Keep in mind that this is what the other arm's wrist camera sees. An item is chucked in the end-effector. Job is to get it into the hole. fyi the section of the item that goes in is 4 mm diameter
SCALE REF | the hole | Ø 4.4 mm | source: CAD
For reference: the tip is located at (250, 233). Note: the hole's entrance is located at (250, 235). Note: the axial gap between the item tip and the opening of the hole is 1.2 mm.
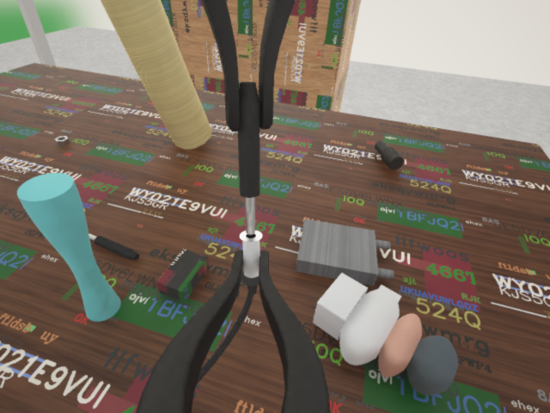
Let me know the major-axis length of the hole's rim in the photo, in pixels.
11
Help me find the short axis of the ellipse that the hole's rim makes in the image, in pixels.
5
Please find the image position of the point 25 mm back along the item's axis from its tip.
(249, 176)
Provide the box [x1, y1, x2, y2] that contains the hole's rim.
[245, 233, 256, 238]
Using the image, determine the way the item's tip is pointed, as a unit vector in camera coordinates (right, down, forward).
[-0.01, 0.90, 0.44]
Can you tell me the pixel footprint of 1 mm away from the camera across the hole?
1.2
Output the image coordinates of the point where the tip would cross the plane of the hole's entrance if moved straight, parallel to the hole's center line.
(250, 235)
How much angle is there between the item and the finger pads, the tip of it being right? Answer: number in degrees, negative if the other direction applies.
-1
